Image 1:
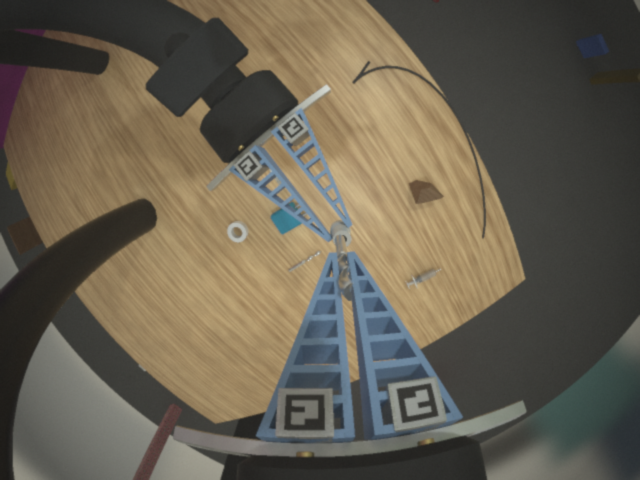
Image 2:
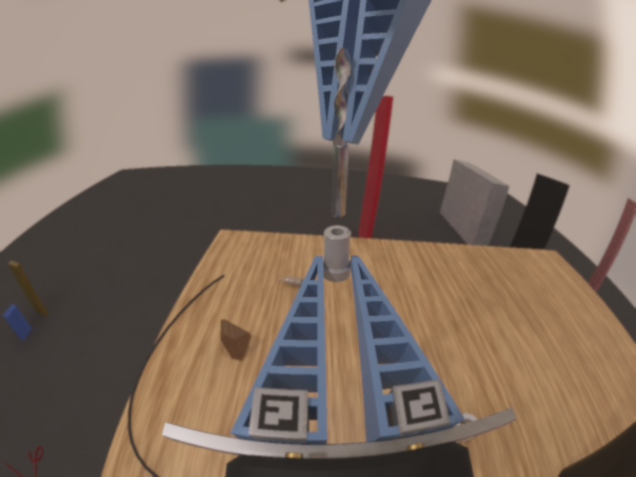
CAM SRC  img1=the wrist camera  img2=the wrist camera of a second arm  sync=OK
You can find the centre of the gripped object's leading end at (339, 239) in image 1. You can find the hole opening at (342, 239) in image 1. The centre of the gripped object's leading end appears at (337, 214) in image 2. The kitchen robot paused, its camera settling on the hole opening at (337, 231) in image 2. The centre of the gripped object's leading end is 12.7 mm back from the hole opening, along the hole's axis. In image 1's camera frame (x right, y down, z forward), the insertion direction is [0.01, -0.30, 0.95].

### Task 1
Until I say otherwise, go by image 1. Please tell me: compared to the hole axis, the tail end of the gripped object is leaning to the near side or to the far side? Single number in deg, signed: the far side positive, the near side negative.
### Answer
1
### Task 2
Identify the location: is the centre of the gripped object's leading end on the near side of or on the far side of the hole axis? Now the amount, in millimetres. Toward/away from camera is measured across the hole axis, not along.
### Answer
5 mm to the near side
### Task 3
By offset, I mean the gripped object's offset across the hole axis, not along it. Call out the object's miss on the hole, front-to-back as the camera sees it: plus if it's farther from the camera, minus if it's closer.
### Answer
-5 mm
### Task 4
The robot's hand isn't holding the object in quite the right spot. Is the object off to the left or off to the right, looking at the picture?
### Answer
It's off to the left.
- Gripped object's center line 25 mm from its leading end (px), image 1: (341, 252)
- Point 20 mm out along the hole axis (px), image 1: (344, 248)
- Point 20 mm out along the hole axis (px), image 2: (338, 196)
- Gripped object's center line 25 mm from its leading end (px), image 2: (340, 163)
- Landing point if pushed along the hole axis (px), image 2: (337, 237)
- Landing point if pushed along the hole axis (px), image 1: (338, 234)
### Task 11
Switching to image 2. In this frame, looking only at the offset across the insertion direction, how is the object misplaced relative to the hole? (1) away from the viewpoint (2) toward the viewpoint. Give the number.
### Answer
2
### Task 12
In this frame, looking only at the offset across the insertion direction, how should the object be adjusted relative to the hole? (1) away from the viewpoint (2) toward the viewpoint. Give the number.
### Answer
1
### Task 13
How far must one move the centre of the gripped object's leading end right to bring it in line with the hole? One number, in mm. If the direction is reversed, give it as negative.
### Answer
0
